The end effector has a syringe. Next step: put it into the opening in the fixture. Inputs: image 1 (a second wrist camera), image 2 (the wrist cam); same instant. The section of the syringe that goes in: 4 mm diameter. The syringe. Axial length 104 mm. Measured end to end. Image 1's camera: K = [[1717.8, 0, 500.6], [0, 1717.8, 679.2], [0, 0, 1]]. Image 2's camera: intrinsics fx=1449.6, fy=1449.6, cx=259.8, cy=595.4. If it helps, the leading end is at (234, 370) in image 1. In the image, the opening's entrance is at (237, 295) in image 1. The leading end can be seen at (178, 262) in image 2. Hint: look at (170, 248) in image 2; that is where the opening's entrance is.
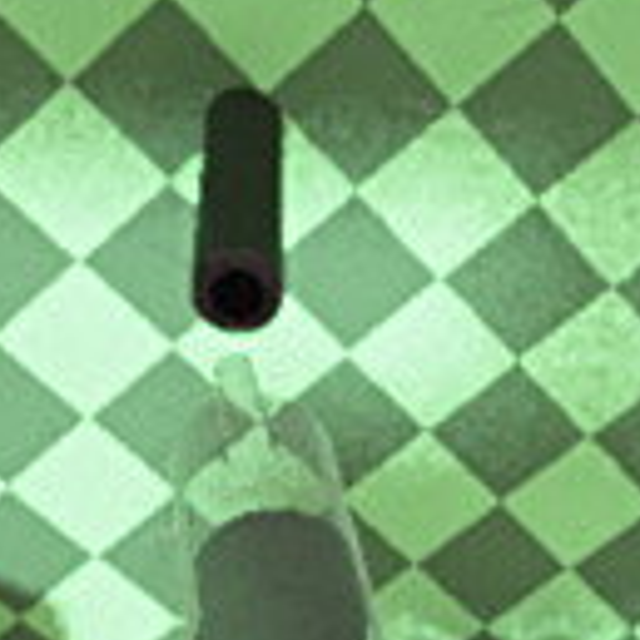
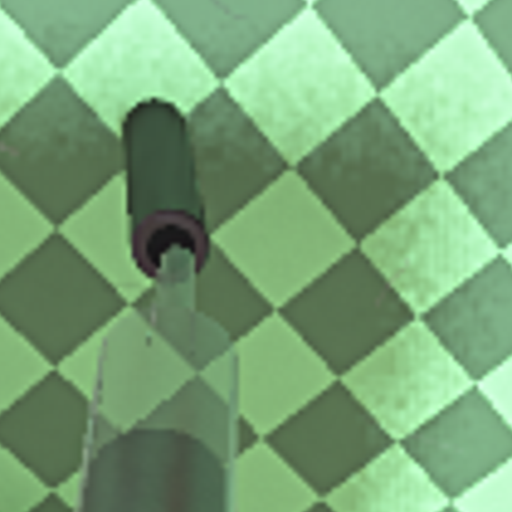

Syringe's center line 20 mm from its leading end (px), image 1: (254, 480)
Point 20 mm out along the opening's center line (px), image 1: (232, 419)
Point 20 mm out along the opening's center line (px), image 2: (182, 335)
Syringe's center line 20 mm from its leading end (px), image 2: (167, 379)
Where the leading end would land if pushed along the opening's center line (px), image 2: (173, 227)
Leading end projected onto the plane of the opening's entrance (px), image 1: (236, 318)

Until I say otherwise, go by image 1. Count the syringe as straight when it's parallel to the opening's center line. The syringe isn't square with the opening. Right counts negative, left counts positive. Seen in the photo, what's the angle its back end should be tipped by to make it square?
5°

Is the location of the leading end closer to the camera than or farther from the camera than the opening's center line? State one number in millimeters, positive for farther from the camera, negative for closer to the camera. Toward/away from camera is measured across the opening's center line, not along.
+2.2

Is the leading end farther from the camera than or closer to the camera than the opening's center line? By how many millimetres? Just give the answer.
2.2 mm farther

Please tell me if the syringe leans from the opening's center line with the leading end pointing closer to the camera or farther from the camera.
Farther
